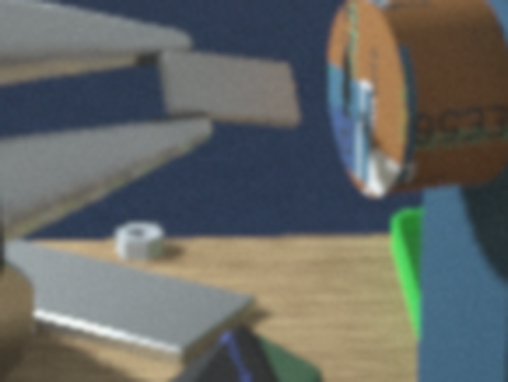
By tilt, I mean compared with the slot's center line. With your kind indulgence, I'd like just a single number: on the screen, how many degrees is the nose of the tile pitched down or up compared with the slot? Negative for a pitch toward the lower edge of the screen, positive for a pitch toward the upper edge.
-10°
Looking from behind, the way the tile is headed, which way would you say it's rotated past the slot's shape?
Counterclockwise.
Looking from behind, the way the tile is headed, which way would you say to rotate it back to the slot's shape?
Clockwise.
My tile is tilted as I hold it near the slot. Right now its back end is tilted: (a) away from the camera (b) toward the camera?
b
